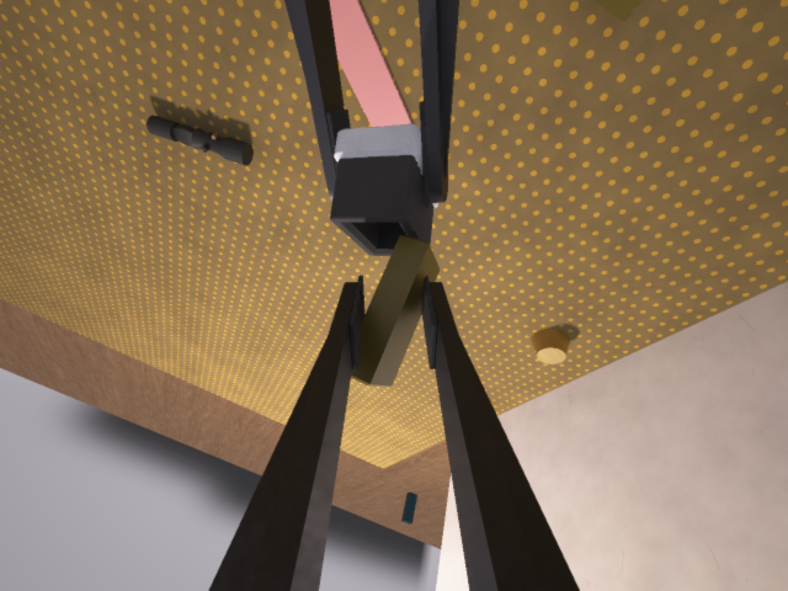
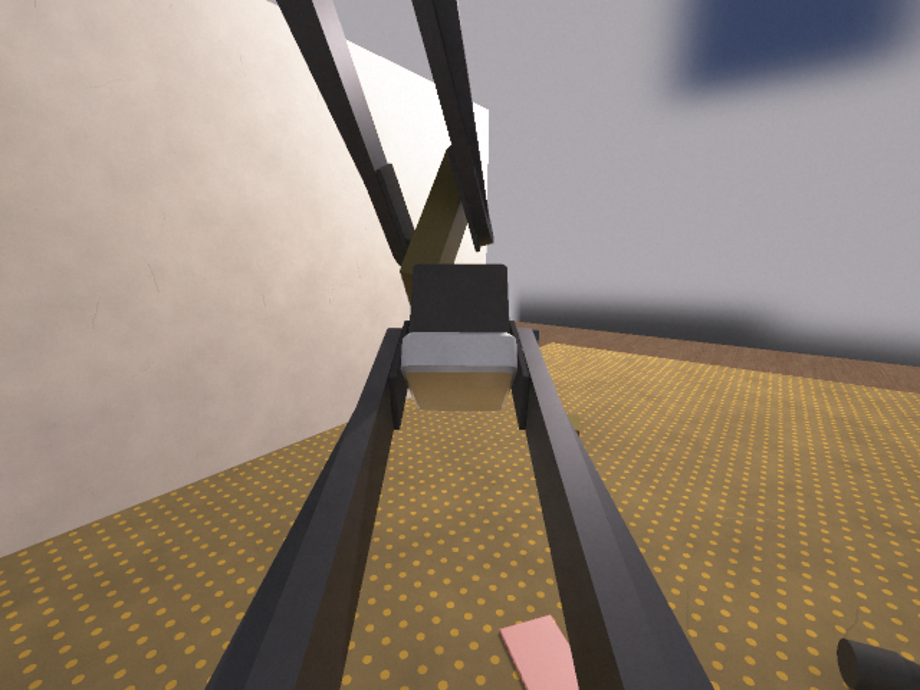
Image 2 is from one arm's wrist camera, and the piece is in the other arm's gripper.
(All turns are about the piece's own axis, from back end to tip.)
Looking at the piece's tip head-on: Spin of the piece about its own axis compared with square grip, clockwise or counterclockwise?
clockwise
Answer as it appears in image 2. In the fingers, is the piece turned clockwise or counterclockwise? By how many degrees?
16.4° clockwise
